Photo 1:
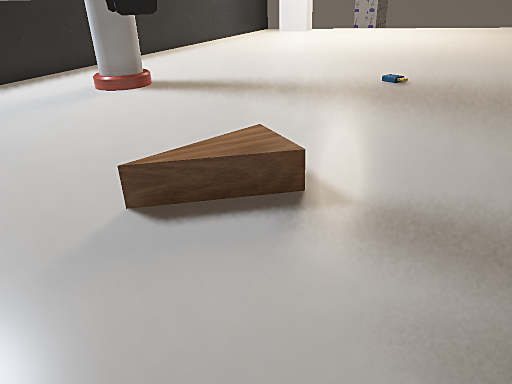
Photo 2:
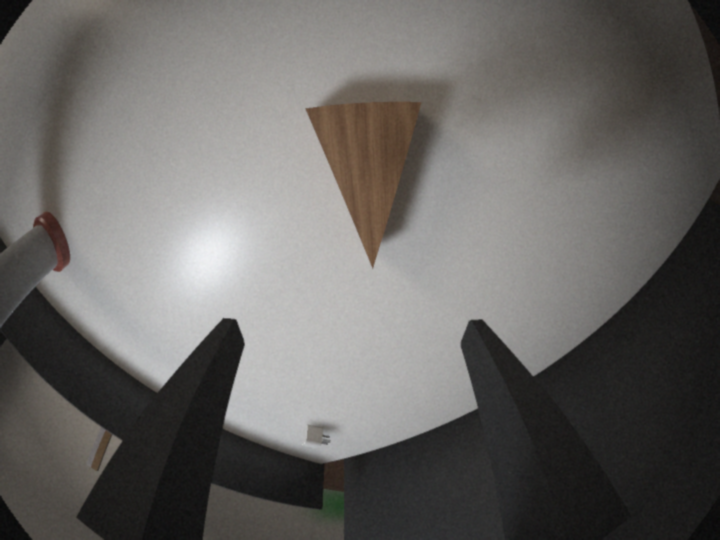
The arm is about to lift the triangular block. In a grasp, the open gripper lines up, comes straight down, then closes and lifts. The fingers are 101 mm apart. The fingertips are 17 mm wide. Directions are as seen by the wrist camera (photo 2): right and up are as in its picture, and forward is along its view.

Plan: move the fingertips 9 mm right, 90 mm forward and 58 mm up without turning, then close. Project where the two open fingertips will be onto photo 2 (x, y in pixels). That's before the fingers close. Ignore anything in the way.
(301, 229) and (431, 231)

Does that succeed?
Yes.

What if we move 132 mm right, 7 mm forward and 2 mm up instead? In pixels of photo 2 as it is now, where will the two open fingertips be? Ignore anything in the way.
(516, 320) and (620, 307)

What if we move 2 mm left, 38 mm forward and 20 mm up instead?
(263, 282) and (437, 283)

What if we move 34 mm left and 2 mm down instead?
(183, 328) and (391, 338)

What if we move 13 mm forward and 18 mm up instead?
(250, 288) and (456, 289)
